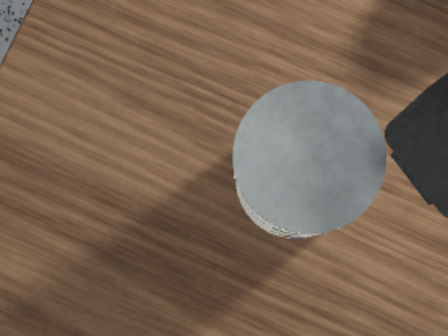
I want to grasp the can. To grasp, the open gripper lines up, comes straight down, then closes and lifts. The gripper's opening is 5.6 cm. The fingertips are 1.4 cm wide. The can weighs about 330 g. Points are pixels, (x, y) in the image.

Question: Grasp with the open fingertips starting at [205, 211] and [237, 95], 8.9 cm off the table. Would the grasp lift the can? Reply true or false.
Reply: false
